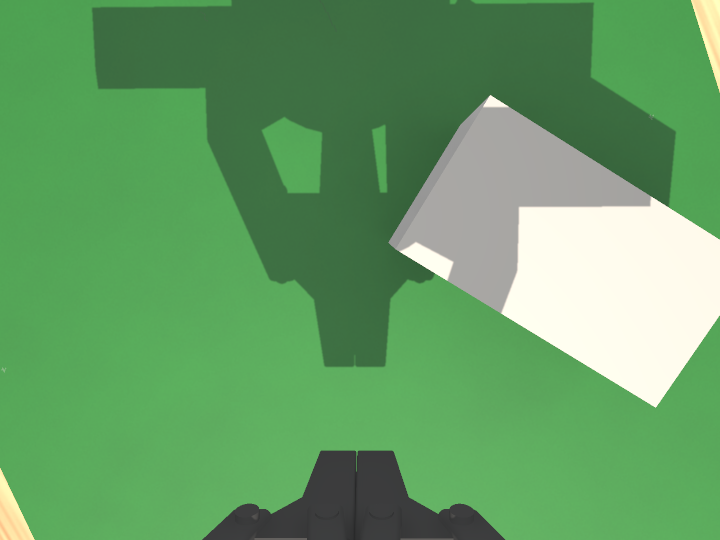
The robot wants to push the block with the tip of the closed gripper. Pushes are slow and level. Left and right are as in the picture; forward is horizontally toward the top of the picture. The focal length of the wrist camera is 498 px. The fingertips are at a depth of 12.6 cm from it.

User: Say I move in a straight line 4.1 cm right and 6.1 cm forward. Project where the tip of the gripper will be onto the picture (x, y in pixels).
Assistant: (528, 241)

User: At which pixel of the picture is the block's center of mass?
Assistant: (547, 251)

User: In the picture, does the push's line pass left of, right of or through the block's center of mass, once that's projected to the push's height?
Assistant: Left of it

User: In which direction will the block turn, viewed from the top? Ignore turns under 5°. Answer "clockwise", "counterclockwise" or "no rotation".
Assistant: clockwise
